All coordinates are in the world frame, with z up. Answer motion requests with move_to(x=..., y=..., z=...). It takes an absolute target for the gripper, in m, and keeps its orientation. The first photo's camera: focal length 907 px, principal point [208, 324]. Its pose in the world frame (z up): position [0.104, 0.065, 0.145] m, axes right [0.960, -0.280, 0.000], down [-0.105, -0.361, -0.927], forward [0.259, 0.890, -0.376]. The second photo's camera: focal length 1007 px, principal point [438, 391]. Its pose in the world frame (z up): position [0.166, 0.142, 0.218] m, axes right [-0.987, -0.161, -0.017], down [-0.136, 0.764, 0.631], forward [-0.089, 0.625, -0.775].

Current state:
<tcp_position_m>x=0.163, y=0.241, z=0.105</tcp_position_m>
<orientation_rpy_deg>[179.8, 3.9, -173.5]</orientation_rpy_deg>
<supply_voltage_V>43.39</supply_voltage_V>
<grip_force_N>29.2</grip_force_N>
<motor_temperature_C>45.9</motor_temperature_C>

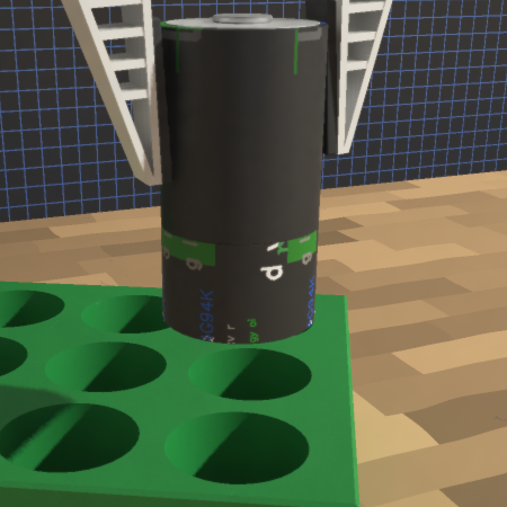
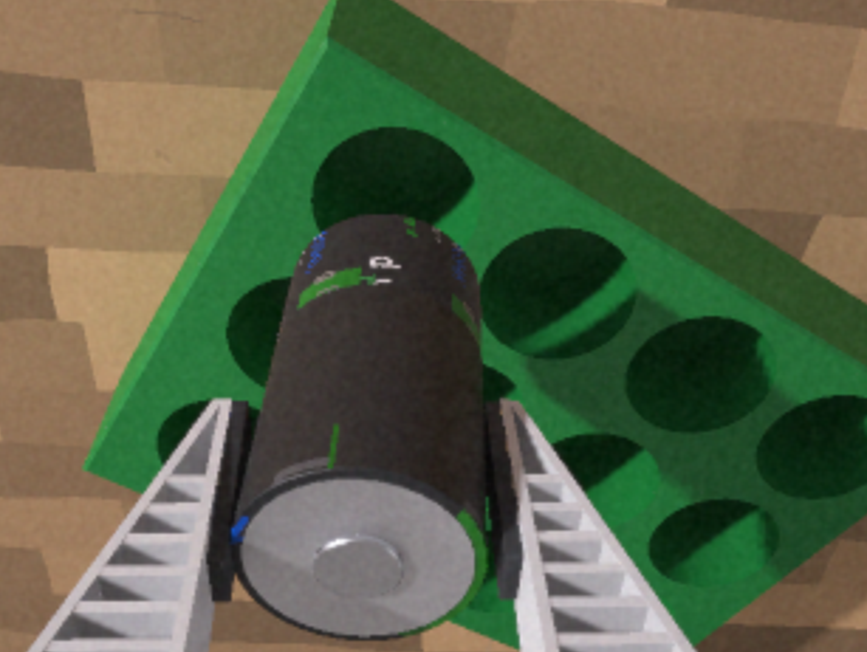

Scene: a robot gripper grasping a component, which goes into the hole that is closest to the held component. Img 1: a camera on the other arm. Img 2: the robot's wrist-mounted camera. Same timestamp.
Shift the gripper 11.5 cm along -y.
move_to(x=0.163, y=0.126, z=0.105)
